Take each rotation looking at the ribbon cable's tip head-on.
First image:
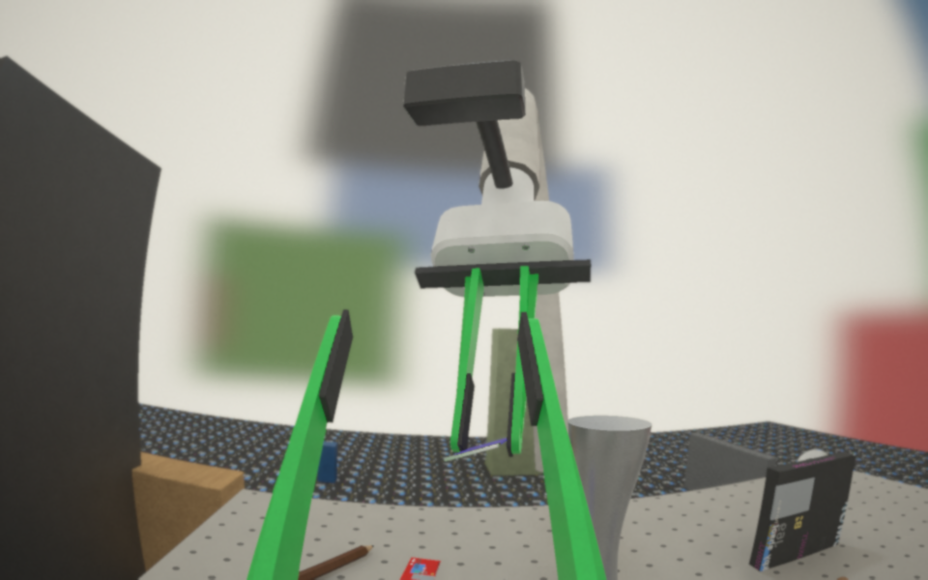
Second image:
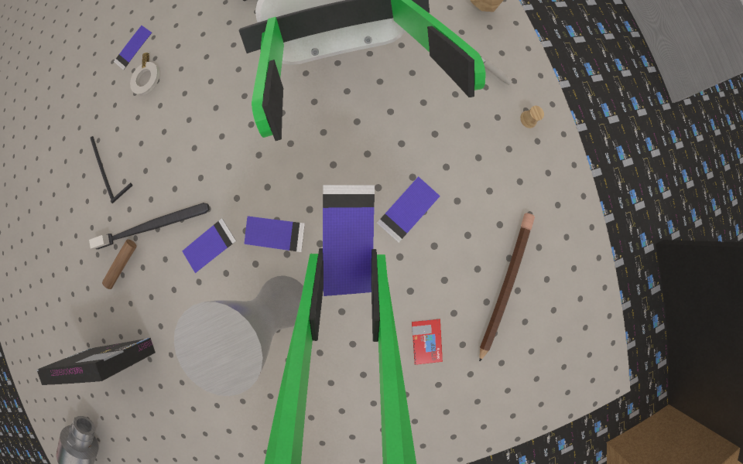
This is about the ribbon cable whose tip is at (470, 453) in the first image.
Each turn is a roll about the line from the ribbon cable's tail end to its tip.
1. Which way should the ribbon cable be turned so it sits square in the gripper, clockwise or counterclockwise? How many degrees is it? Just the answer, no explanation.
17.4° clockwise
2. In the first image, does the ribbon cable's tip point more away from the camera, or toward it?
Toward
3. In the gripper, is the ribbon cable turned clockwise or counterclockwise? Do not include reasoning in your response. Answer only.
Counterclockwise
